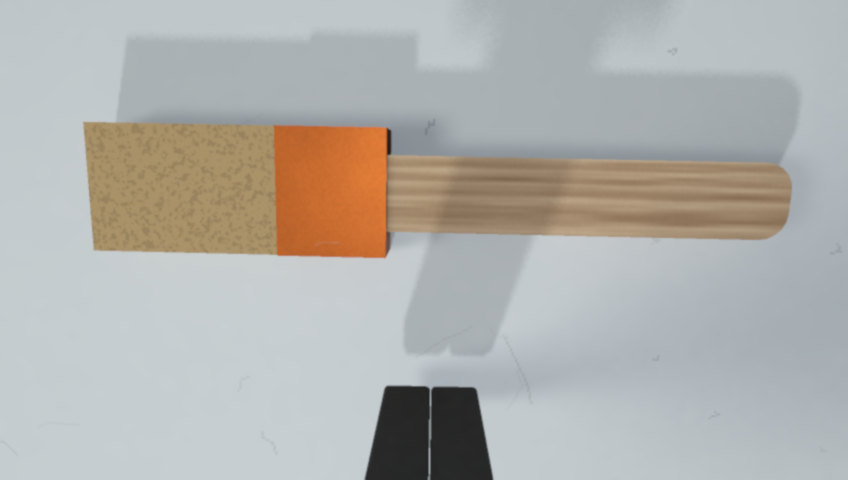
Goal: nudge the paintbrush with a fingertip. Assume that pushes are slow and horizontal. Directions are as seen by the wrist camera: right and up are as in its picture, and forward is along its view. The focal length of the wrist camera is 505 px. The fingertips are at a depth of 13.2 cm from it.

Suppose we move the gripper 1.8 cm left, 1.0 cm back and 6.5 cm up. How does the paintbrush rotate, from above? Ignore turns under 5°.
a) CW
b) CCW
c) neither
a
